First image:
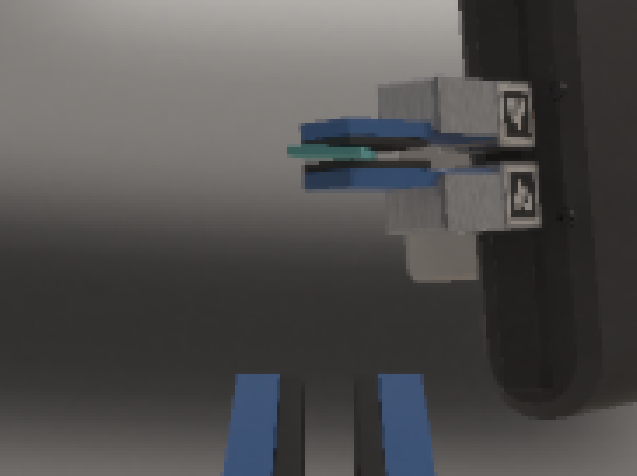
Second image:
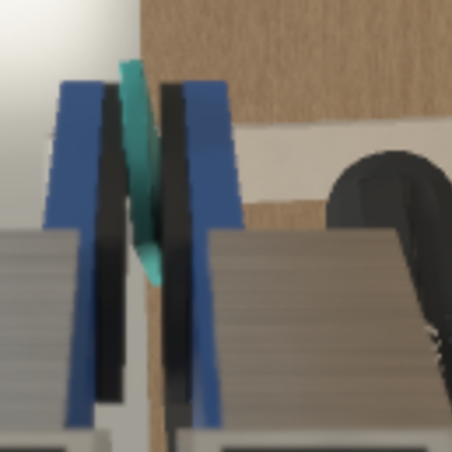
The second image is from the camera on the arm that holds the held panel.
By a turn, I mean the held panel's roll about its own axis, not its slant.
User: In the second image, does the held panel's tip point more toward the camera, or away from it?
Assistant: Away

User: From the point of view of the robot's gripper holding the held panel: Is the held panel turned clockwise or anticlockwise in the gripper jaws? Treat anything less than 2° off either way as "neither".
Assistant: Anticlockwise

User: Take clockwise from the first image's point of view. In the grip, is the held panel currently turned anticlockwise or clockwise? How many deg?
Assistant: Clockwise, 4°
